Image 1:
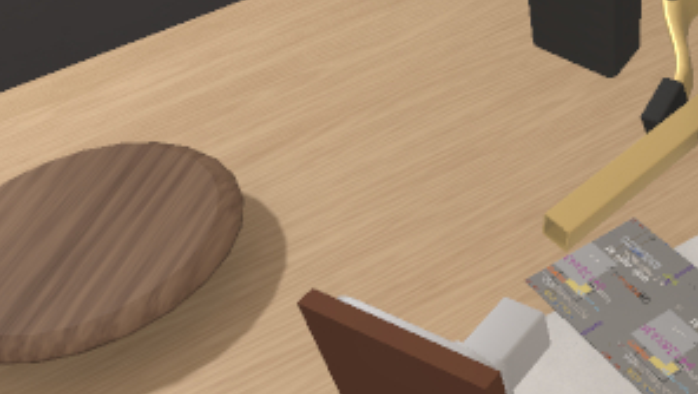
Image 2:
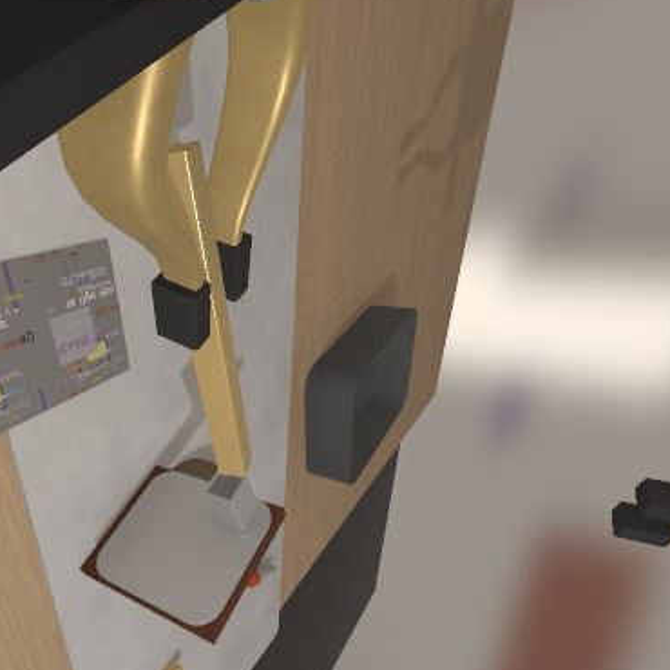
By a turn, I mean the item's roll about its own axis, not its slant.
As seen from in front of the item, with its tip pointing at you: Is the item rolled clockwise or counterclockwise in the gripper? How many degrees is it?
16 deg clockwise
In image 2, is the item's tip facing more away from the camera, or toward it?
away
